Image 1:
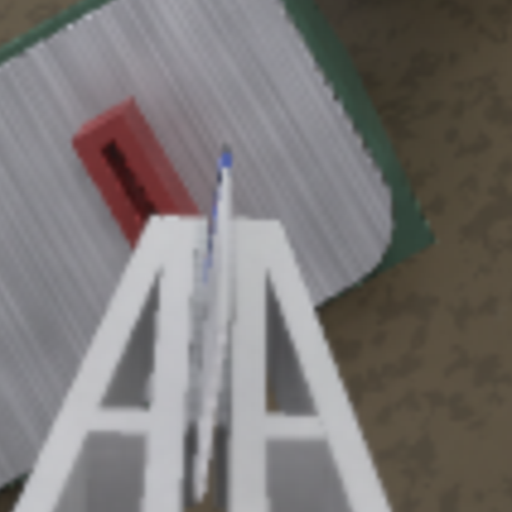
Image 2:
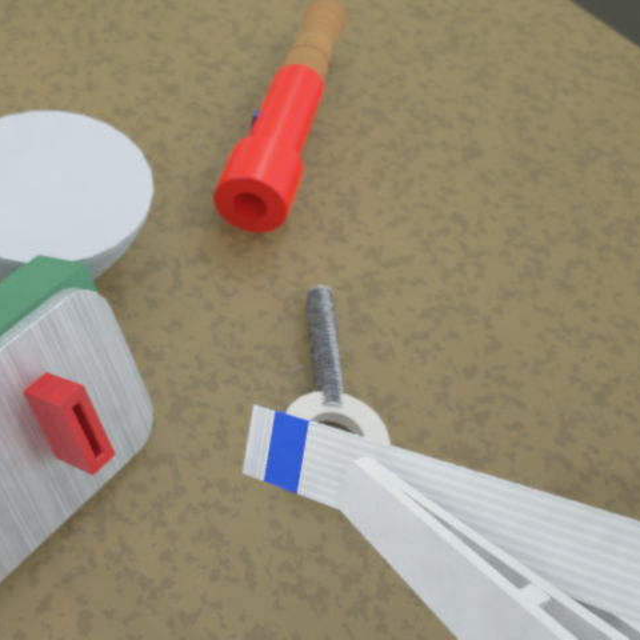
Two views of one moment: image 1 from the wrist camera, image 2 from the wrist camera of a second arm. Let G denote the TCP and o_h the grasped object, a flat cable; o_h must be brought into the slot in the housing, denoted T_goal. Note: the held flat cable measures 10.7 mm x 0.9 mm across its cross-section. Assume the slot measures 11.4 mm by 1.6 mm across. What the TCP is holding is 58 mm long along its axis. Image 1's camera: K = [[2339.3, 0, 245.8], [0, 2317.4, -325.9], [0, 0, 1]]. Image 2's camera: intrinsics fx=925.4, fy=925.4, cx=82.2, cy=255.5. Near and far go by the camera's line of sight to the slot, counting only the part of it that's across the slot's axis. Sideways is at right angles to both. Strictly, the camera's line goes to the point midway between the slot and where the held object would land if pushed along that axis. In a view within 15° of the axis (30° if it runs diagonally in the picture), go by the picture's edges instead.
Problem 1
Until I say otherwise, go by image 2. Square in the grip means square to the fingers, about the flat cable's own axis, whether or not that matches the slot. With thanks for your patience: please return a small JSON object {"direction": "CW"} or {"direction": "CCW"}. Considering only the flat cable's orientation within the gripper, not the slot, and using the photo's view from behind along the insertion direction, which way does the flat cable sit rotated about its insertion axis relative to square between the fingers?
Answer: {"direction": "CW"}

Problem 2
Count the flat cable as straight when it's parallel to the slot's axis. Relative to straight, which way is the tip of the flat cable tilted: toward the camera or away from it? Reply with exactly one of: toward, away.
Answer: toward

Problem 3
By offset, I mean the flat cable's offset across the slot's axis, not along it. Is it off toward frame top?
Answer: Yes

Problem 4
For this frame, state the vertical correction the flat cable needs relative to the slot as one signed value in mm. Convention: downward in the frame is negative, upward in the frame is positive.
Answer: -8.1 mm

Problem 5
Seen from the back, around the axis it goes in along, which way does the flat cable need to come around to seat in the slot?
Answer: Counterclockwise

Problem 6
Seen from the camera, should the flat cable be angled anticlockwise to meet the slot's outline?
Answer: Yes

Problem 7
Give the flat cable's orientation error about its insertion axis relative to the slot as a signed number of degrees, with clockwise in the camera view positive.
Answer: 39°

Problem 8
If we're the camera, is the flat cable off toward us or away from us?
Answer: away from us
